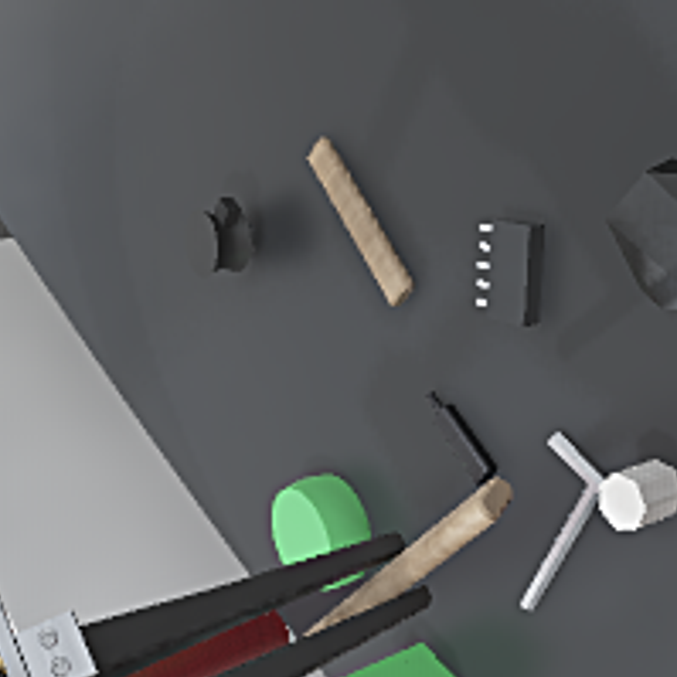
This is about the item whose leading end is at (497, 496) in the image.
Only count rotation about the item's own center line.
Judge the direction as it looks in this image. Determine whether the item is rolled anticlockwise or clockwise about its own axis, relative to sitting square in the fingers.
Anticlockwise
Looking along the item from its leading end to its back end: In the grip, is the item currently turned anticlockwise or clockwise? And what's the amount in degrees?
Anticlockwise, 24°
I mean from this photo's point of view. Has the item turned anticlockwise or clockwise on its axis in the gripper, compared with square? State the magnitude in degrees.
Anticlockwise, 24°
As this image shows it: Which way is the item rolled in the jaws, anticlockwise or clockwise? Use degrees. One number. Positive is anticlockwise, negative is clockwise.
24
